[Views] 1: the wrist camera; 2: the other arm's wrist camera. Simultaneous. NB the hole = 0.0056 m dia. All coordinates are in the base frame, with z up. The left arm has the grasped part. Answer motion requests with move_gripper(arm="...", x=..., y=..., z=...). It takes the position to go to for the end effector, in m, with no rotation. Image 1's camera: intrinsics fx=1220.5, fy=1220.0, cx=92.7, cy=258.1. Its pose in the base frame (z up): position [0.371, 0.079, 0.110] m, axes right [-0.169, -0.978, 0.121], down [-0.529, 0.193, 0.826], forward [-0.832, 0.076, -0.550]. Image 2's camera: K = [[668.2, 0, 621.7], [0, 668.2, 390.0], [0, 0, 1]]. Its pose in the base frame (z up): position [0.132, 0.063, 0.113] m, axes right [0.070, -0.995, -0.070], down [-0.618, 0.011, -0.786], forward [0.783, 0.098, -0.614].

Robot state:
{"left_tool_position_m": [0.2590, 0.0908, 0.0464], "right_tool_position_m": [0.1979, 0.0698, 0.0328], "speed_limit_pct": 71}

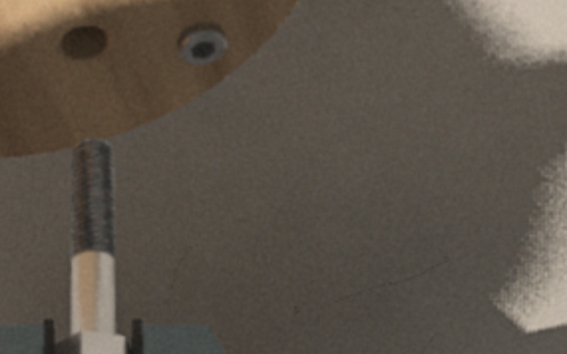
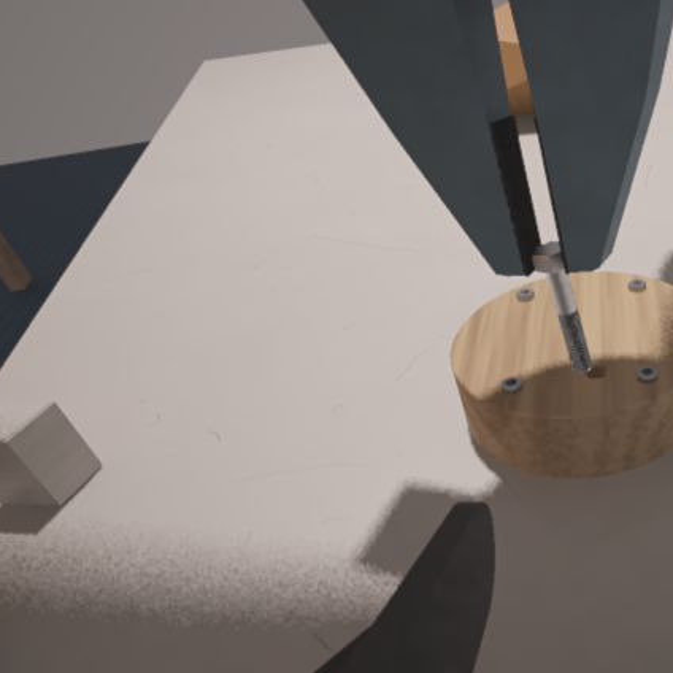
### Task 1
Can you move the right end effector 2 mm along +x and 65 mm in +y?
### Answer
move_gripper(arm="right", x=0.1999, y=0.1348, z=0.0328)
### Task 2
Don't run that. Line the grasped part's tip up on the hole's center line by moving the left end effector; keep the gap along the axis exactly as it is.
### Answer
move_gripper(arm="left", x=0.2681, y=0.0892, z=0.0464)
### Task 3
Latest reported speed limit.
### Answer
71%
